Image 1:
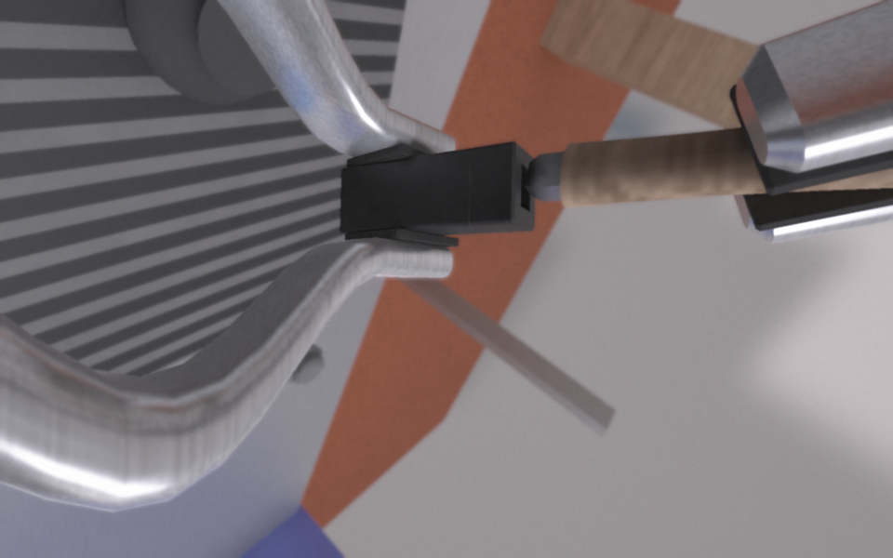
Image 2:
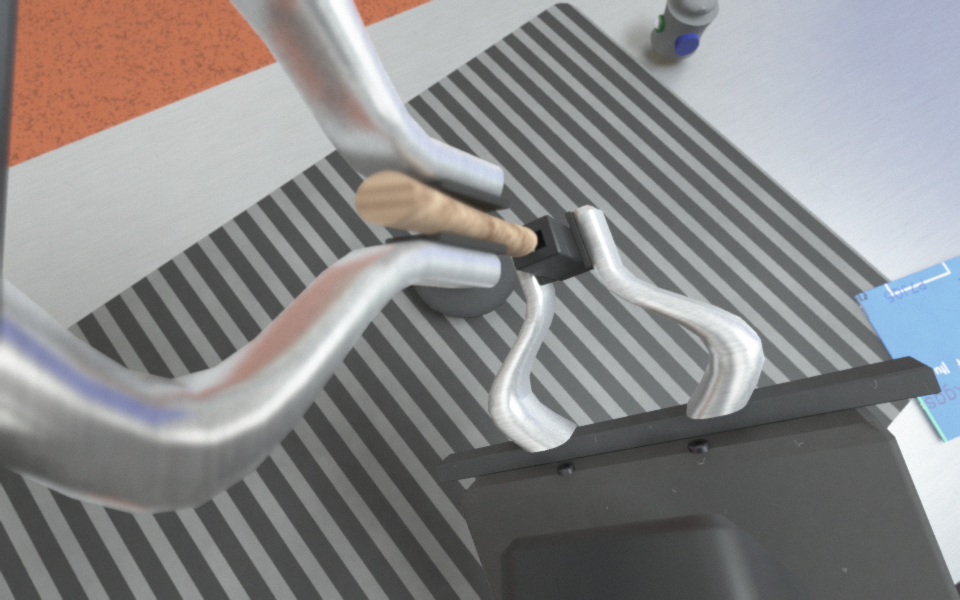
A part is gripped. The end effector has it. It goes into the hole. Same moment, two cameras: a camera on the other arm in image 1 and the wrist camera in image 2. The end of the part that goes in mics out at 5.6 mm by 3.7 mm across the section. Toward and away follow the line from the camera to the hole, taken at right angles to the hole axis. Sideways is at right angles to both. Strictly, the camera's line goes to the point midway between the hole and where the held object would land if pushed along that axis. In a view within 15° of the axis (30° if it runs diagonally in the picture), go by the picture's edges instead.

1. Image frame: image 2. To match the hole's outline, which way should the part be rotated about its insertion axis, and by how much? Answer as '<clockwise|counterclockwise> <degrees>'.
counterclockwise 20
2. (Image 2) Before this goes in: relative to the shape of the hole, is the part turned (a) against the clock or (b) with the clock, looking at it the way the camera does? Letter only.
b
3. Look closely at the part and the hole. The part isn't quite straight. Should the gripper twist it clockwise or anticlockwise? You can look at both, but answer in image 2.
anticlockwise
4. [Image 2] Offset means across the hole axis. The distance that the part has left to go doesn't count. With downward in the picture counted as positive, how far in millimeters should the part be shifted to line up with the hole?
-1 mm
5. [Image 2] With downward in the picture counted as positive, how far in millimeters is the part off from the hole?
+1 mm
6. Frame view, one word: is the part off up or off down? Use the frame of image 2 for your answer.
down
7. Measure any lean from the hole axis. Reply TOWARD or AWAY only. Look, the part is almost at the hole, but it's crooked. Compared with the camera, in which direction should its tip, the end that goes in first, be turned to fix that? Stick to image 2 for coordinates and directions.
TOWARD
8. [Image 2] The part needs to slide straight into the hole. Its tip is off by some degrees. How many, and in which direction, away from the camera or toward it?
4 degrees, away from the camera.
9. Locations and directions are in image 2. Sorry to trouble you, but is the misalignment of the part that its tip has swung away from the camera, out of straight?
Yes
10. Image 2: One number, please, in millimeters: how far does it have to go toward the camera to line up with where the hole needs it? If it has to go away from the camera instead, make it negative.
+1 mm
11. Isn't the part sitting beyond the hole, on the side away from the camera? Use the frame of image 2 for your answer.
Yes
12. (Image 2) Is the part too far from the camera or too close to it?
Too far from the camera, by 1 mm.
